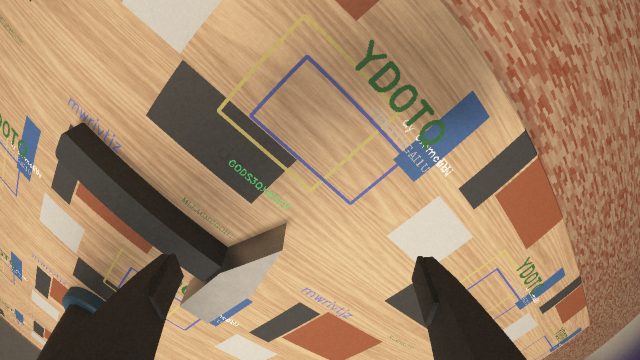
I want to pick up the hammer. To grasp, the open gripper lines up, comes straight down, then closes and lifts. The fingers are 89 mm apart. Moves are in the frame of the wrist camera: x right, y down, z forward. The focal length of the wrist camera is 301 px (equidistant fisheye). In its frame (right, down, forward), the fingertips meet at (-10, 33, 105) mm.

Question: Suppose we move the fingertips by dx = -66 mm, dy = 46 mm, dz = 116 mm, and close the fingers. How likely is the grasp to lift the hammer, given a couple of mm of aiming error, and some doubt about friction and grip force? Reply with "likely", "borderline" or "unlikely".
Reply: borderline

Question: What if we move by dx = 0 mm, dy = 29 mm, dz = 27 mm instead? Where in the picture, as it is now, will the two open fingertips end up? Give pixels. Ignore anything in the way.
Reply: (209, 305) and (392, 307)

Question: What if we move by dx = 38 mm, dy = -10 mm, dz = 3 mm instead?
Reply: (275, 242) and (496, 234)

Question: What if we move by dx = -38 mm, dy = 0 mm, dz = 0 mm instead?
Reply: (107, 255) and (311, 270)

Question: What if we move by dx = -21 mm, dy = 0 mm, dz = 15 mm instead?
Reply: (155, 252) and (354, 259)

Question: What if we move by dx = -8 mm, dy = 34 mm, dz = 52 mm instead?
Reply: (212, 295) and (369, 299)

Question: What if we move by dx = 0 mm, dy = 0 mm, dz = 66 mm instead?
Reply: (228, 235) and (379, 235)

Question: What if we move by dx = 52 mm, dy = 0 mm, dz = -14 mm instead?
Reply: (312, 284) and (543, 263)

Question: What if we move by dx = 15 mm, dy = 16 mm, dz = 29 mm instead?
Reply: (238, 283) and (423, 280)
